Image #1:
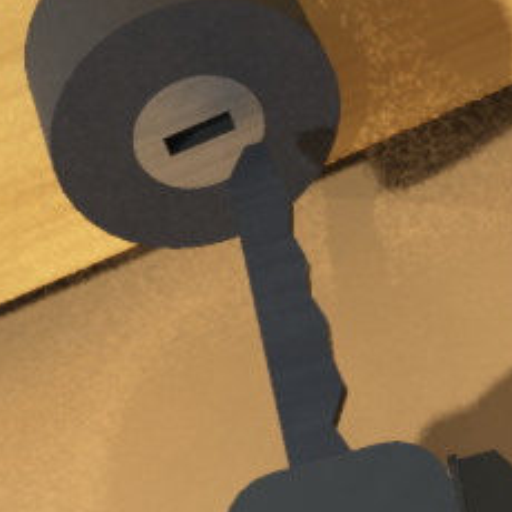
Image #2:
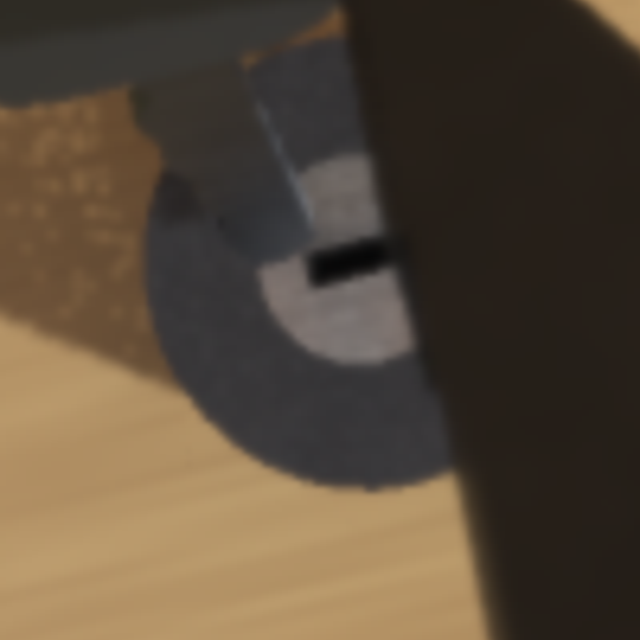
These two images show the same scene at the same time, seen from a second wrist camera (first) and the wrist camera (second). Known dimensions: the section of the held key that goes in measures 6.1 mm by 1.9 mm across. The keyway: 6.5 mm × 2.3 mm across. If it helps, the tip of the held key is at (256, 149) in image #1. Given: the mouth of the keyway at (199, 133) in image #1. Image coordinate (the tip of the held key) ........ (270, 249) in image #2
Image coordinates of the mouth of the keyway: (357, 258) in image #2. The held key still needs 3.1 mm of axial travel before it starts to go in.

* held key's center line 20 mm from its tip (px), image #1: (301, 344)
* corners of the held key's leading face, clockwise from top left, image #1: (244, 146), (264, 140), (269, 151), (249, 157)
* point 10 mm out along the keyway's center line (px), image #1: (227, 202)
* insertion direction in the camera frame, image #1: [-0.31, -0.74, 0.60]
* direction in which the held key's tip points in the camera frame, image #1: [-0.21, -0.91, 0.36]
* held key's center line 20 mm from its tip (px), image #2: (205, 129)
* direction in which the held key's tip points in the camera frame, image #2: [0.21, 0.46, 0.86]
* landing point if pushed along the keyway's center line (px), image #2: (284, 249)
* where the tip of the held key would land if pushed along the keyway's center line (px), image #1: (247, 128)
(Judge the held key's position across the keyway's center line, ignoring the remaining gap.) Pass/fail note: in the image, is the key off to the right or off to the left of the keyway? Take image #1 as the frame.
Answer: Off to the right
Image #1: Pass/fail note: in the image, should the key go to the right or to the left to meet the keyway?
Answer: To the left
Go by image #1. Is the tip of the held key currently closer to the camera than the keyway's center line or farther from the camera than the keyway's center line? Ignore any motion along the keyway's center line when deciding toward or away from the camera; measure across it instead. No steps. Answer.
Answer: farther
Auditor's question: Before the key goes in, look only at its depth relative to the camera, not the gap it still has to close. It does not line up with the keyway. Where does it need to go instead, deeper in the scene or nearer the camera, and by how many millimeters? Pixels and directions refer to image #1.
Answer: Nearer the camera, 2 mm
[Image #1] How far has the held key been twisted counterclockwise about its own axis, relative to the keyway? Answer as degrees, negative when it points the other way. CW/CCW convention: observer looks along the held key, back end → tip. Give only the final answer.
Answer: +1
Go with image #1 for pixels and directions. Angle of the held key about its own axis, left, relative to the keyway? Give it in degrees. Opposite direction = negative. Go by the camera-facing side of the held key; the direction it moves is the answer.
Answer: +1
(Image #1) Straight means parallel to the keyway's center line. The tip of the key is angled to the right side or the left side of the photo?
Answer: It is angled to the right side.
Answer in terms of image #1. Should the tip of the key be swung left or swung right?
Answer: It should be swung left.
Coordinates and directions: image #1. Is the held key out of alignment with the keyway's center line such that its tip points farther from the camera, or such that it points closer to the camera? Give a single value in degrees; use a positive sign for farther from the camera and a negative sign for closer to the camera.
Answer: -15
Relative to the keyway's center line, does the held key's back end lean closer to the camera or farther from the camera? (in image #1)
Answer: farther
